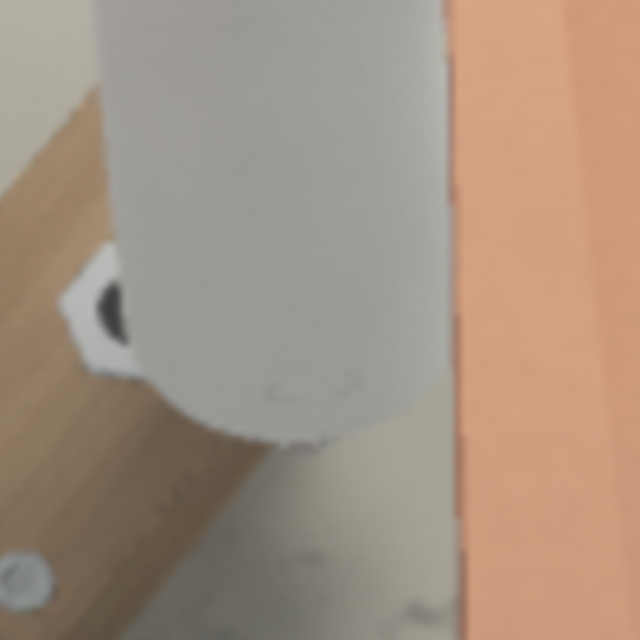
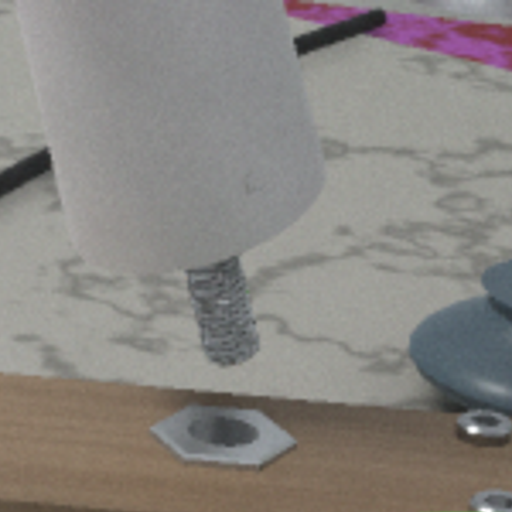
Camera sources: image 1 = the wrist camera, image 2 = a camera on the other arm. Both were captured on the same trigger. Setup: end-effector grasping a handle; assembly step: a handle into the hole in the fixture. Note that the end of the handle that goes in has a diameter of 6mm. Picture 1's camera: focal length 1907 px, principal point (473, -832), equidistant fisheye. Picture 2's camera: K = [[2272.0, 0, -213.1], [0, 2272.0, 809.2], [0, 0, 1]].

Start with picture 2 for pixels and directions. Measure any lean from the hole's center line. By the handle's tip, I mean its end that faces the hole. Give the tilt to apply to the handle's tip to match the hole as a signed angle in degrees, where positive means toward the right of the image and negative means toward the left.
-18.2°

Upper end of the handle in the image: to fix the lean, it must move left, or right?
right

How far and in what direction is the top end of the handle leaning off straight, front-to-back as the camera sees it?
12.2° toward the camera

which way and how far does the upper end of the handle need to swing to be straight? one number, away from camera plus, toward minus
+12.2°

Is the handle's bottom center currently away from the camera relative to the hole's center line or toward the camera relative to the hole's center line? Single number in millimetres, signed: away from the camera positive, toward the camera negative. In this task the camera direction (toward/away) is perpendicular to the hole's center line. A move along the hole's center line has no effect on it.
18

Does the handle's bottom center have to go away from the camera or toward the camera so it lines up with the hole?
Toward
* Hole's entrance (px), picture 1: (136, 309)
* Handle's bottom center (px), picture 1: (305, 427)
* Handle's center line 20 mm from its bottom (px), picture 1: (292, 293)
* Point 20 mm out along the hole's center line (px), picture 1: (95, 247)
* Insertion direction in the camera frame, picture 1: [0.01, 0.75, 0.66]
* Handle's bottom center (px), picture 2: (233, 351)
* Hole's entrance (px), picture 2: (223, 431)
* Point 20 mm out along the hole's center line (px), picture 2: (250, 237)
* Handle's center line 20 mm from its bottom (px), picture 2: (192, 186)
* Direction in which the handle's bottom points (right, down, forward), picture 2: [0.33, 0.70, 0.63]
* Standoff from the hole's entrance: 1 mm
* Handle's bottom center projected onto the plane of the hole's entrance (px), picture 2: (231, 361)
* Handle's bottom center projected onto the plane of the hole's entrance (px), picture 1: (306, 429)

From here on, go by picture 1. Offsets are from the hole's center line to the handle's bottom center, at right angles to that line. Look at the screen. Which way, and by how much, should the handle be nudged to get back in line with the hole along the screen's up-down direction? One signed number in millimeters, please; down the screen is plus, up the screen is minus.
-10 mm

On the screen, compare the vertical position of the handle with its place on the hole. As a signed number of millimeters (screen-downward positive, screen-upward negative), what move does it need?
-10 mm
